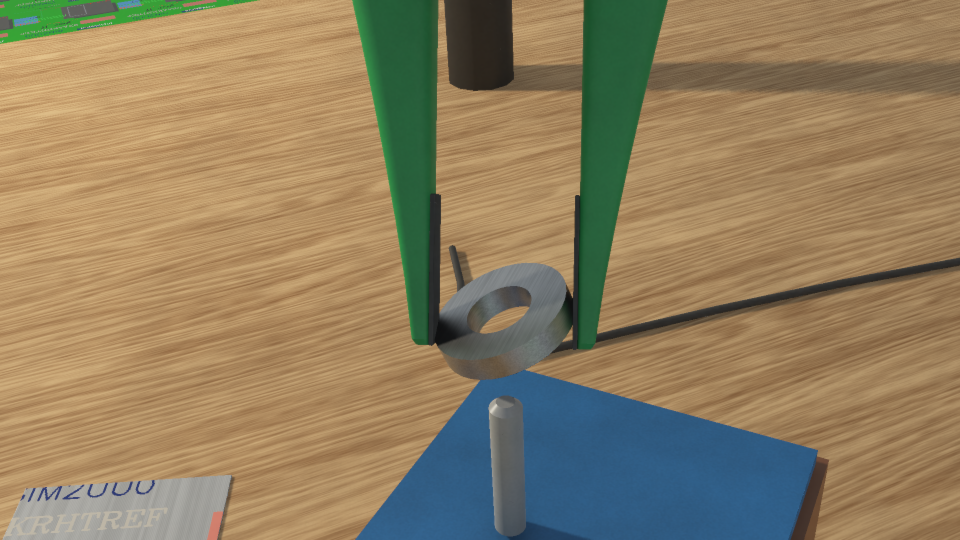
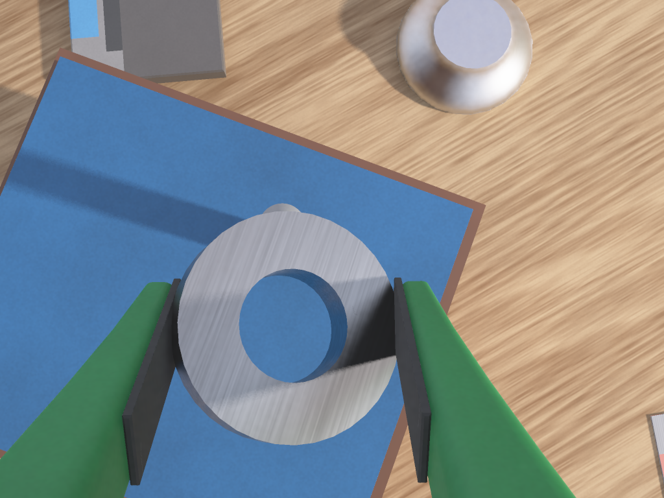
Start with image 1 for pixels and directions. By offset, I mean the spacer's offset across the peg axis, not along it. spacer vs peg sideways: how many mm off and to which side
1.7 mm, right
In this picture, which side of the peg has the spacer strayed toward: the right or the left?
It has strayed toward the right.
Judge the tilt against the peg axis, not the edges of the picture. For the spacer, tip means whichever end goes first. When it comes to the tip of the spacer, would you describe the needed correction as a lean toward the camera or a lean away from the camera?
Toward
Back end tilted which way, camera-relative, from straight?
Toward the camera.
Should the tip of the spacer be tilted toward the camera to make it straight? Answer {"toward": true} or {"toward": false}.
{"toward": true}
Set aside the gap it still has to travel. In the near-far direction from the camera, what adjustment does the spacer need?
Move it nearer the camera.
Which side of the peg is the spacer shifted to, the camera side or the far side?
The far side, 18.9 mm.
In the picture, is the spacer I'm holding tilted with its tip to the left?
No
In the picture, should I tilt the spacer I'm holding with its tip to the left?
Yes
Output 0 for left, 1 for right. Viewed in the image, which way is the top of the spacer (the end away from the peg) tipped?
0
